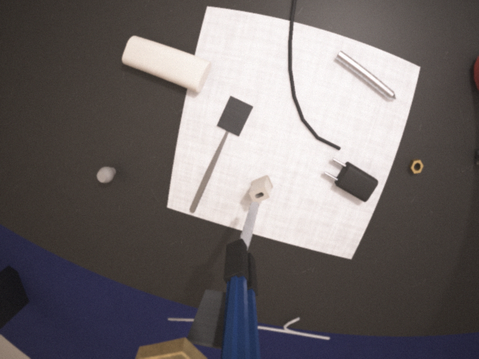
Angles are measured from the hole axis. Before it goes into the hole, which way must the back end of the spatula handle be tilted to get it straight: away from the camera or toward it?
The back end must be tilted 5° toward the camera.

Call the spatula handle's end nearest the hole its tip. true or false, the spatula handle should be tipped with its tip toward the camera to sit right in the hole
false

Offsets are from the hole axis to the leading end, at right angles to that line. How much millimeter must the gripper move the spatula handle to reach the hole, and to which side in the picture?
2 mm to the right

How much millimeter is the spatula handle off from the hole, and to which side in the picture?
2 mm to the left

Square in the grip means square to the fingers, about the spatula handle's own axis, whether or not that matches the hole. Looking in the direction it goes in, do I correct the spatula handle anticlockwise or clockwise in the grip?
anticlockwise

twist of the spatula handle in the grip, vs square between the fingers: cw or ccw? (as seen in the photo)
cw

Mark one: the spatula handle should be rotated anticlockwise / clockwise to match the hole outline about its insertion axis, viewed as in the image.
anticlockwise

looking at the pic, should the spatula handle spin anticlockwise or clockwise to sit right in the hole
anticlockwise

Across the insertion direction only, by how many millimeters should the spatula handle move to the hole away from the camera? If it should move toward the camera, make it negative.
+2 mm

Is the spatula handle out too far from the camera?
No
